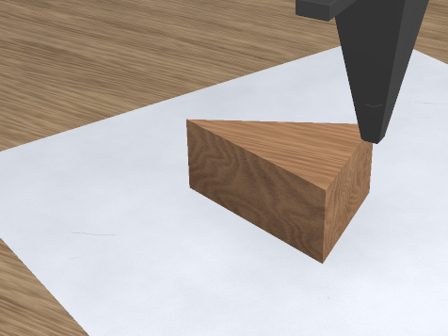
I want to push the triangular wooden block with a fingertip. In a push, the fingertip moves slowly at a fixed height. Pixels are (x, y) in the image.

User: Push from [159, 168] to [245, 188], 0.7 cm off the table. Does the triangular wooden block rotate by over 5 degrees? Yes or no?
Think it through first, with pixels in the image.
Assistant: In the image, it goes mostly right.
The center of mass is at [293, 178]. Projected to the push's height, it's at [292, 200].
The push's line passes through the center of mass.
Pushing right, through the center of mass, slides it with almost no turn.
Answer: No
